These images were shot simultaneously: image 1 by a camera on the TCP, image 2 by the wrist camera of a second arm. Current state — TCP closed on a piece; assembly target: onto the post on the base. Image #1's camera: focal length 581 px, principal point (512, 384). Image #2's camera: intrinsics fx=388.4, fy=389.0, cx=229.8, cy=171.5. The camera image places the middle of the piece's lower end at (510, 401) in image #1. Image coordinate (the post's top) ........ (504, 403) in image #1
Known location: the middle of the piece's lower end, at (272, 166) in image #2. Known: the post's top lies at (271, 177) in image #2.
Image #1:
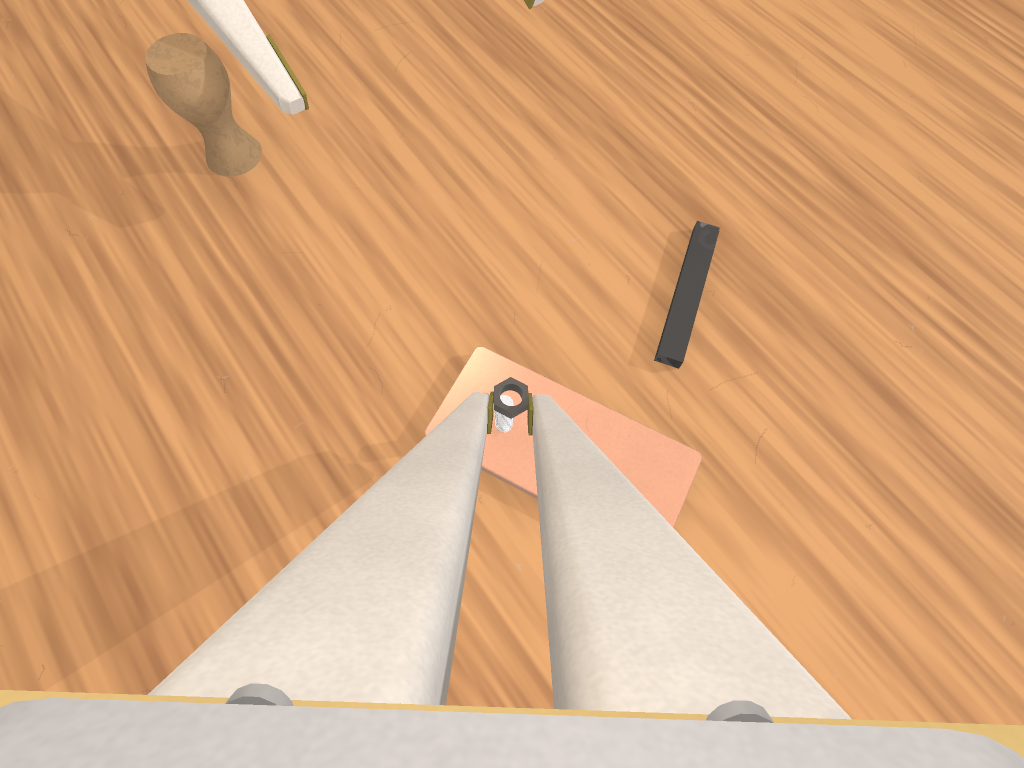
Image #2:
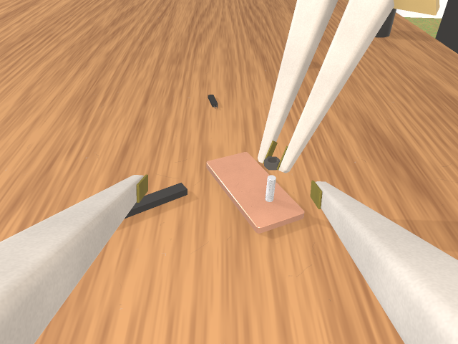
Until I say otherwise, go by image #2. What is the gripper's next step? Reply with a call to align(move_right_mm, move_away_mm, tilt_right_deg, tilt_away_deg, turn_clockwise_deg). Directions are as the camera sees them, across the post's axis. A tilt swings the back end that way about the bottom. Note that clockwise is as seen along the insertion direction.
align(0.8, -2.6, 2, -2, 0)
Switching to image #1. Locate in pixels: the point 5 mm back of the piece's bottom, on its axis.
(511, 395)
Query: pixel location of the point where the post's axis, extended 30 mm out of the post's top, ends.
(504, 362)
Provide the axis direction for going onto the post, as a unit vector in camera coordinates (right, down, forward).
[-0.01, 0.38, 0.92]
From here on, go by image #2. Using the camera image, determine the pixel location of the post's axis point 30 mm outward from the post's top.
(276, 139)
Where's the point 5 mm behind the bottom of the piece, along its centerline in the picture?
(272, 160)
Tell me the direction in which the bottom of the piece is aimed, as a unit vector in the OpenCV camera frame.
[0.01, 0.83, 0.55]
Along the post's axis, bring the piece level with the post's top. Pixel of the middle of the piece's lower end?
(271, 175)
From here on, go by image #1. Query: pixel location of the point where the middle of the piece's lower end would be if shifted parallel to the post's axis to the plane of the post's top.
(510, 409)
